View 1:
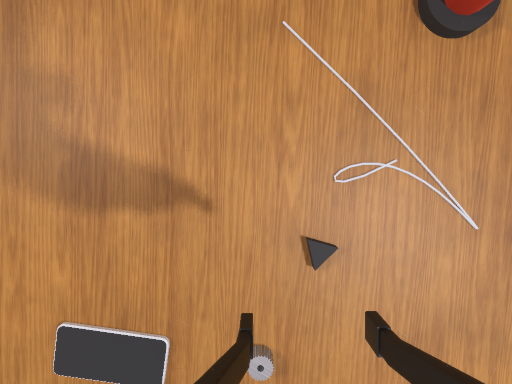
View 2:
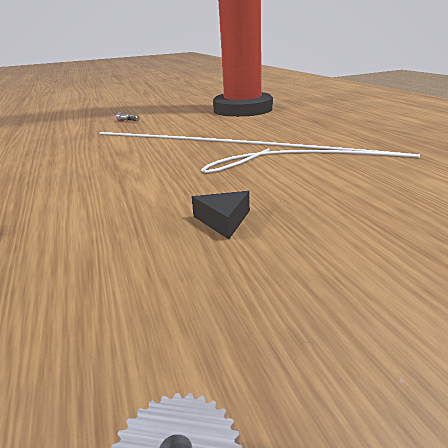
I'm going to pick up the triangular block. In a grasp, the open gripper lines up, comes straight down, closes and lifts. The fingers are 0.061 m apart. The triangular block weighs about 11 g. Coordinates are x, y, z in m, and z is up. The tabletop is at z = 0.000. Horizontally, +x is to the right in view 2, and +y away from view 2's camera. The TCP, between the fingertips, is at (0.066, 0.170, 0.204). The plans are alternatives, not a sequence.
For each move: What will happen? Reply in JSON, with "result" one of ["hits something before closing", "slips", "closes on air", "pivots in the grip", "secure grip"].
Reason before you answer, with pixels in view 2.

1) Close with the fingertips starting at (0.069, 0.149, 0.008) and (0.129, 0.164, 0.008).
Open fingertips: (140, 234) and (235, 219)
Their height above the table: 0.008 m
Way in: a finger hits the triangular block at (233, 203).
Answer: {"result": "hits something before closing"}

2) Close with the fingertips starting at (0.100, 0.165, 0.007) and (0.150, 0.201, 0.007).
Open fingertips: (191, 221) and (263, 195)
Their height above the table: 0.007 m
Way in: clear.
The fingers overlap it by 0.009 m from their tips.
Width at the pads: 0.035 m
Once gripped, the pads press on it head-on.
Weight: about 11 g
Center of mass: (223, 211), 0.006 m horizontally from the middle of where it's gripped
The pads can hold that.
Answer: {"result": "secure grip"}

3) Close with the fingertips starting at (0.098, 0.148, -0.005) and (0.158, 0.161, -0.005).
Open fingertips: (188, 251) and (281, 236)
Their height above the table: -0.005 m
Way in: a finger hits the table at (278, 225).
Answer: {"result": "hits something before closing"}

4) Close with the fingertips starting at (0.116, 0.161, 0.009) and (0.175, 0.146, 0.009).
Open fingertips: (216, 221) and (314, 228)
Their height above the table: 0.009 m
Way in: a finger hits the triangular block at (215, 210).
Answer: {"result": "hits something before closing"}
